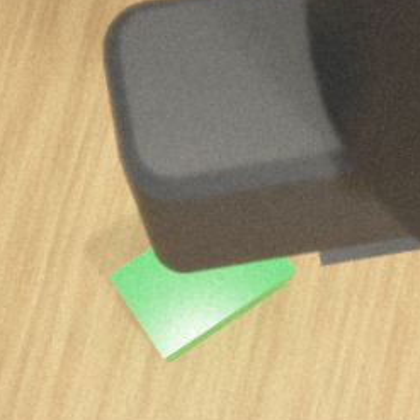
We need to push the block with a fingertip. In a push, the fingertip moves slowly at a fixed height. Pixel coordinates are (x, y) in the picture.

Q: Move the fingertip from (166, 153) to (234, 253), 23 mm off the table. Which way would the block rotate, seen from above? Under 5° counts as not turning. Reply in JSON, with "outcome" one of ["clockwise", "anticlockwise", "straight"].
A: {"outcome": "clockwise"}
